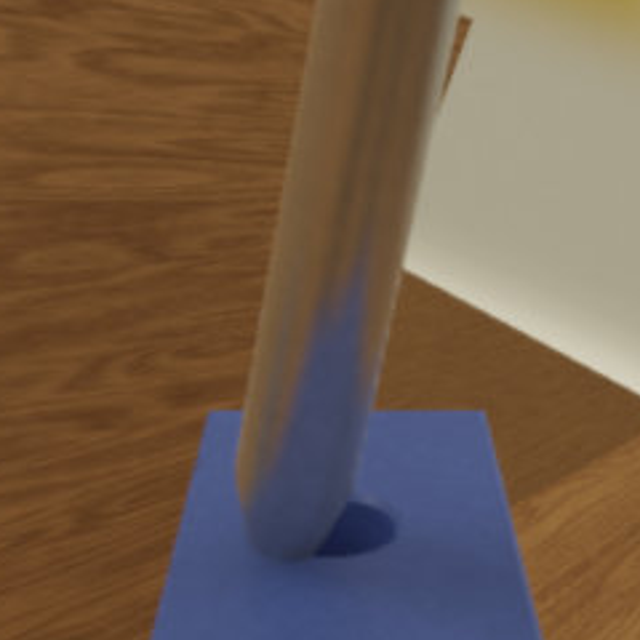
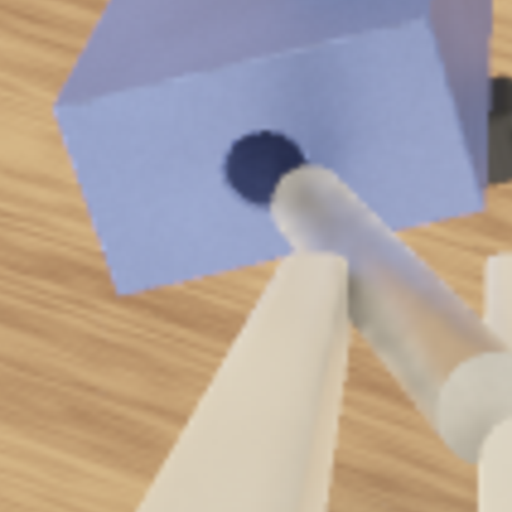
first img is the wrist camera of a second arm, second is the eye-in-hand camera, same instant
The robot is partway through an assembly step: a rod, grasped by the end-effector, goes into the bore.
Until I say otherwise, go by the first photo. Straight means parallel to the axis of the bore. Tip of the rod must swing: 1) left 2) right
2
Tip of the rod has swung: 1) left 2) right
1
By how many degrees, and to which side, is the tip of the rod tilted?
9.1° to the left
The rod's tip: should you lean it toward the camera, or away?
toward
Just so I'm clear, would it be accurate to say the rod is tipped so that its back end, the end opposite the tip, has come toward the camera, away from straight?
Yes
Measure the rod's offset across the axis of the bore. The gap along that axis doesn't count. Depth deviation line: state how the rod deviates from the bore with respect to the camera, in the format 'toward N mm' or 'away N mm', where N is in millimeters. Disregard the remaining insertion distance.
toward 2.8 mm
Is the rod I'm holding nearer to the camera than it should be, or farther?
It's nearer than it should be.
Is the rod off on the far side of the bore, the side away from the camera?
No
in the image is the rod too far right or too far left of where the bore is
too far left
